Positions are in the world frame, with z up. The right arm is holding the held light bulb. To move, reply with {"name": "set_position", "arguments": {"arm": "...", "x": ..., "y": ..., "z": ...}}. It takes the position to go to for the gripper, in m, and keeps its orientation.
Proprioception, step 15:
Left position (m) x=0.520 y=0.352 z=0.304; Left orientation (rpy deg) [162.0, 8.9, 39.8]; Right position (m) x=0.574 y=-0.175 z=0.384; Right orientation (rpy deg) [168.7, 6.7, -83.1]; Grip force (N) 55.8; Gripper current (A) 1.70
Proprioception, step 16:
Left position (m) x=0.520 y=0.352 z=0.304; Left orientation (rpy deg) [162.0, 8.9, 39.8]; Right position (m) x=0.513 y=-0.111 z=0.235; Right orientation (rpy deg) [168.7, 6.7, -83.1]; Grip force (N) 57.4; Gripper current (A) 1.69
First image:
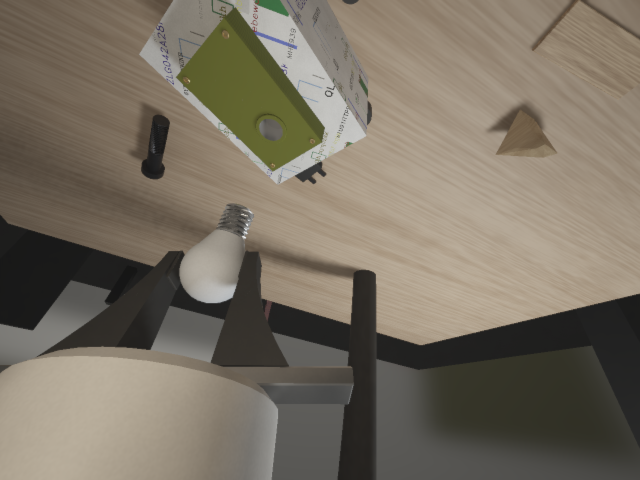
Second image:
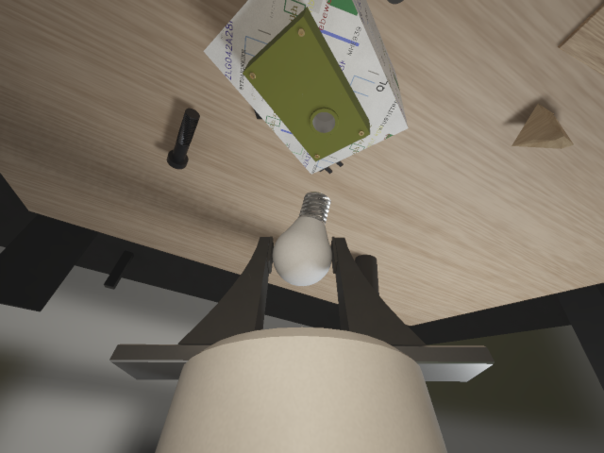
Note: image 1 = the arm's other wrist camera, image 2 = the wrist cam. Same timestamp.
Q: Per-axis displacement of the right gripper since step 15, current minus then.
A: x=-0.061 y=0.064 z=-0.149

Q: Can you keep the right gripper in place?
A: {"name": "set_position", "arguments": {"arm": "right", "x": 0.513, "y": -0.111, "z": 0.235}}
